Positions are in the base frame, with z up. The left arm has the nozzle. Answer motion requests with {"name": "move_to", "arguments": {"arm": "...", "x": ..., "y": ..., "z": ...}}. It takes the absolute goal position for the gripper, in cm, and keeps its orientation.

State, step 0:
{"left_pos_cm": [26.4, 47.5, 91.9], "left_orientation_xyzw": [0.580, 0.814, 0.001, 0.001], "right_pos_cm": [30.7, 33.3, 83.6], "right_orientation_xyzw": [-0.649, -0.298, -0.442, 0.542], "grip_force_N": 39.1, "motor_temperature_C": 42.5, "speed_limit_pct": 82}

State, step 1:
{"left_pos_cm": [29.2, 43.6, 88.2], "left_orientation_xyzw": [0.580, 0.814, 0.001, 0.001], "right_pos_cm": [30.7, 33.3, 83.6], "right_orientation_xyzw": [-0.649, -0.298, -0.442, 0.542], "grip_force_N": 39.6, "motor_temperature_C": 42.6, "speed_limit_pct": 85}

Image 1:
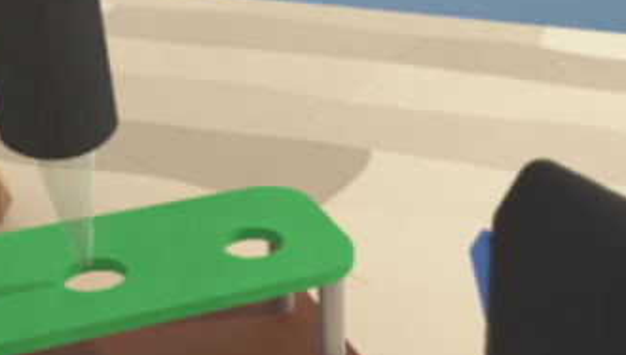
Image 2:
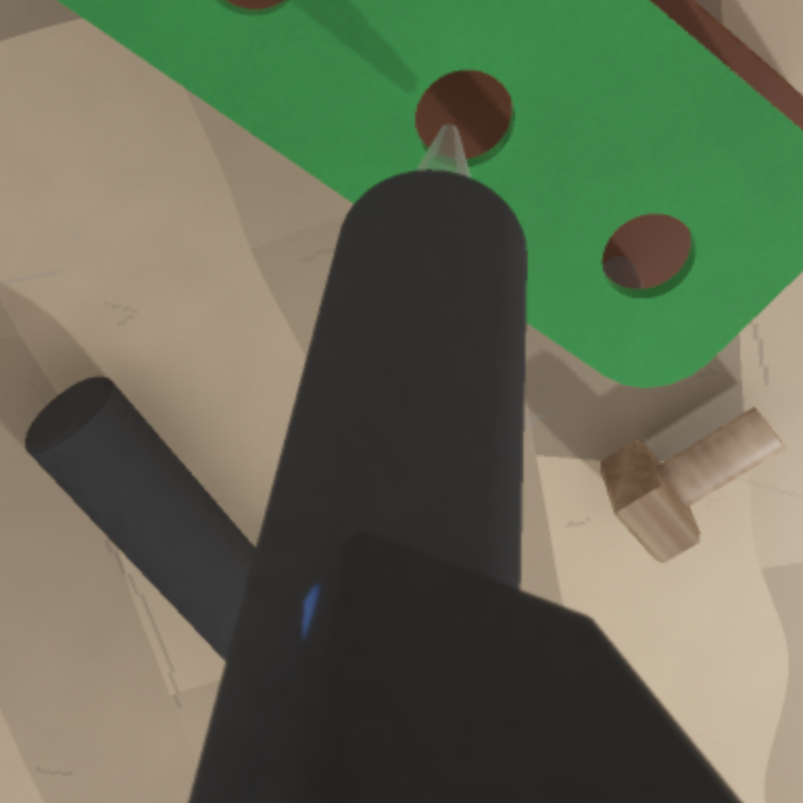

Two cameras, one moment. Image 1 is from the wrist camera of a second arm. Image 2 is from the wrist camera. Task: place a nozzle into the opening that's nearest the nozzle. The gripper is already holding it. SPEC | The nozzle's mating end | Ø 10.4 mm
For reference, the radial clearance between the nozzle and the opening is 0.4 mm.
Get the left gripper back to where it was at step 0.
{"name": "move_to", "arguments": {"arm": "left", "x": 26.4, "y": 47.5, "z": 91.9}}
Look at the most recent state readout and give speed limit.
85%
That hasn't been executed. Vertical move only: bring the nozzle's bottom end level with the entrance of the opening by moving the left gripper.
{"name": "move_to", "arguments": {"arm": "left", "x": 29.2, "y": 43.6, "z": 87.9}}
